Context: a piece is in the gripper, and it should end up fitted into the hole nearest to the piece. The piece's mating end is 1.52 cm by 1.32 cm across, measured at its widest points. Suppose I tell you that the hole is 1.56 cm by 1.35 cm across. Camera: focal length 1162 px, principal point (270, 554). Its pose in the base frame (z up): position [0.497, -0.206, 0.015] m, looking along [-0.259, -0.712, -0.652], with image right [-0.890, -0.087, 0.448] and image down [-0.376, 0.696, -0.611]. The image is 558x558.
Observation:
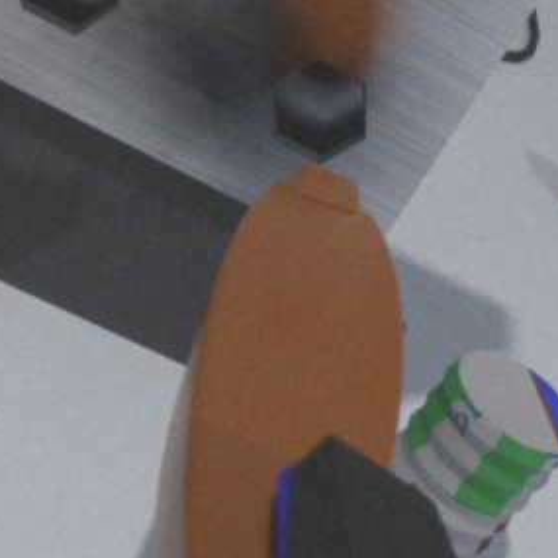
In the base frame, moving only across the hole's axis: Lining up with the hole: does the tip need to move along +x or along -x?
+x
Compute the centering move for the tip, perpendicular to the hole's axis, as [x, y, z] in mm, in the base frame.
[3.5, 0.0, 4.9]
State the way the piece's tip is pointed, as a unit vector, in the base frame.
[-0.02, -1.00, 0.00]
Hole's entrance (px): (317, 112)
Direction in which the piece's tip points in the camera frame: [0.11, -0.69, 0.72]
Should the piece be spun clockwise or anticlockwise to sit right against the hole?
clockwise
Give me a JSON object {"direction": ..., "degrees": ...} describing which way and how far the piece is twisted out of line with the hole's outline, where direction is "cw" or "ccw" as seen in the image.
{"direction": "ccw", "degrees": 8.9}
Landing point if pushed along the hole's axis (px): (322, 150)
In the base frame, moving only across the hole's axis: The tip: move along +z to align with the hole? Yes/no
Yes
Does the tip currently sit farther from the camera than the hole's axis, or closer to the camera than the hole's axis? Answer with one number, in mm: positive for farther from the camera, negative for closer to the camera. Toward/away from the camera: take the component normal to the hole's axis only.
5.9
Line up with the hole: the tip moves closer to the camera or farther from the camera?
Closer
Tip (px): (315, 209)
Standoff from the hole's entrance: 19.1 mm
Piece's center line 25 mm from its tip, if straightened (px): (304, 303)
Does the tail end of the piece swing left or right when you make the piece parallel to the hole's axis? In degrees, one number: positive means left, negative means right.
-1.2
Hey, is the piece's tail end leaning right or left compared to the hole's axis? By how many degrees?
1.2° left
